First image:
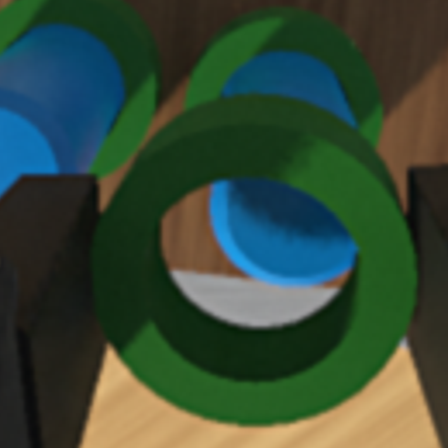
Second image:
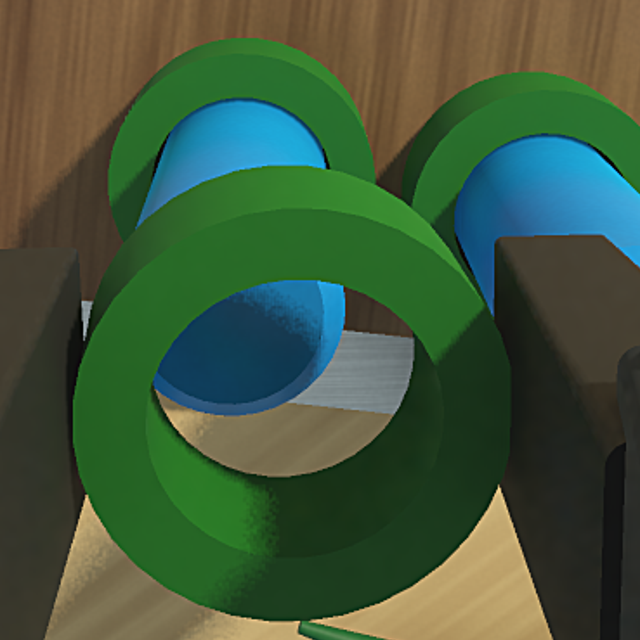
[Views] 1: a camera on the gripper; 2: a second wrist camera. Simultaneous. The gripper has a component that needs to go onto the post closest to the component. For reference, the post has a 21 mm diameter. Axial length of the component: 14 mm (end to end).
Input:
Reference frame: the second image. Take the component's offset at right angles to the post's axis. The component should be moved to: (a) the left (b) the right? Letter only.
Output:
a

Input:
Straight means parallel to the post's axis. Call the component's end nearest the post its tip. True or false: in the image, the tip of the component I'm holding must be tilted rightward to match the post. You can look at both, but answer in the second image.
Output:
True
